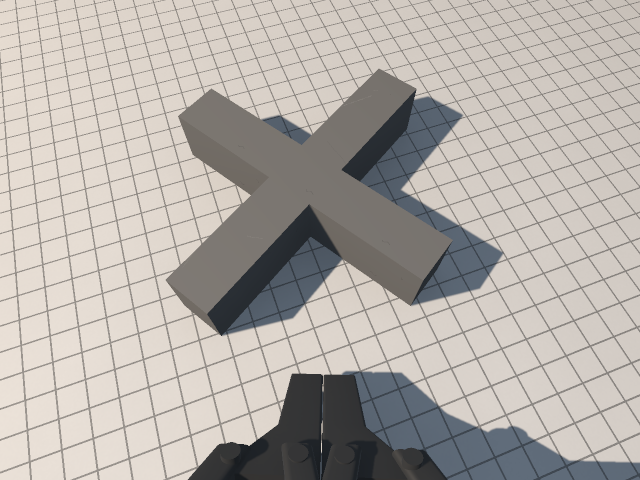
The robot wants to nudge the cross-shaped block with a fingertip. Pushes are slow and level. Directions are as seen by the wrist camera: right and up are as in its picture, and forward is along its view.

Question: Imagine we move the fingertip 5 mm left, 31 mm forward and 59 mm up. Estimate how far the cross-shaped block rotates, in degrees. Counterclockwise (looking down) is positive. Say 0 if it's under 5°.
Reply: 0
